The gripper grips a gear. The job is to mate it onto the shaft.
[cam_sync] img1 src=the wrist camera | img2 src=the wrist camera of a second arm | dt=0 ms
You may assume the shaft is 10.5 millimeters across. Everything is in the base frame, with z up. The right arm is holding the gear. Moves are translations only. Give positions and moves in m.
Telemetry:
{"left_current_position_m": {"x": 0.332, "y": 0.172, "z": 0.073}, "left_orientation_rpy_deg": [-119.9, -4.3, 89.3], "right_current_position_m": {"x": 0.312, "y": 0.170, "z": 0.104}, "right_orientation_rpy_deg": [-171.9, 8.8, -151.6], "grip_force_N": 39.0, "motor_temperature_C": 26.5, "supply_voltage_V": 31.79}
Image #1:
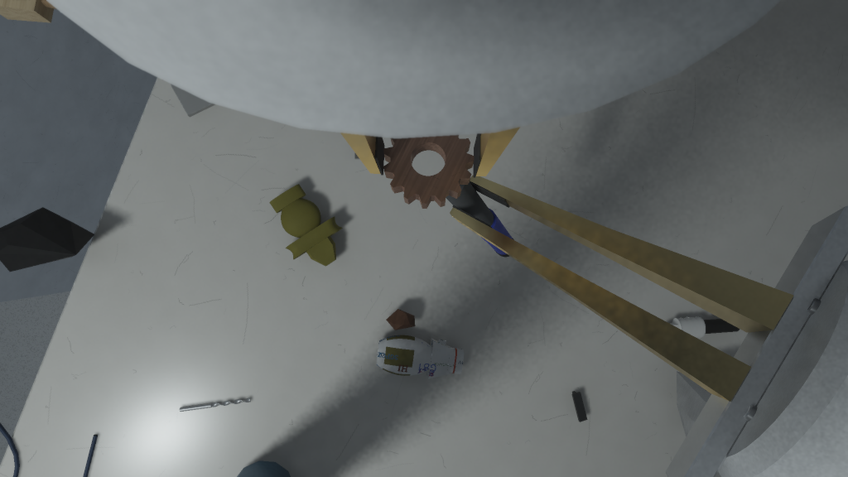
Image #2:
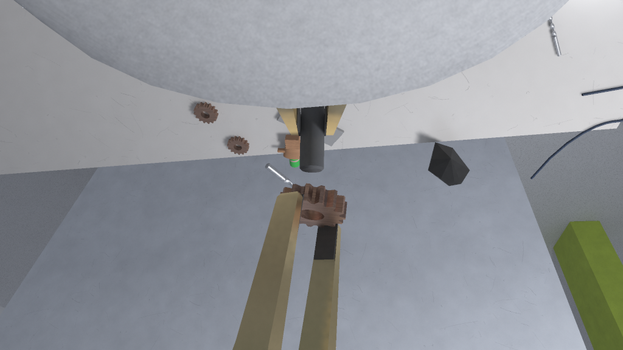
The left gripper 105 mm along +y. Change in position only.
{"x": 0.000, "y": 0.105, "z": 0.000}
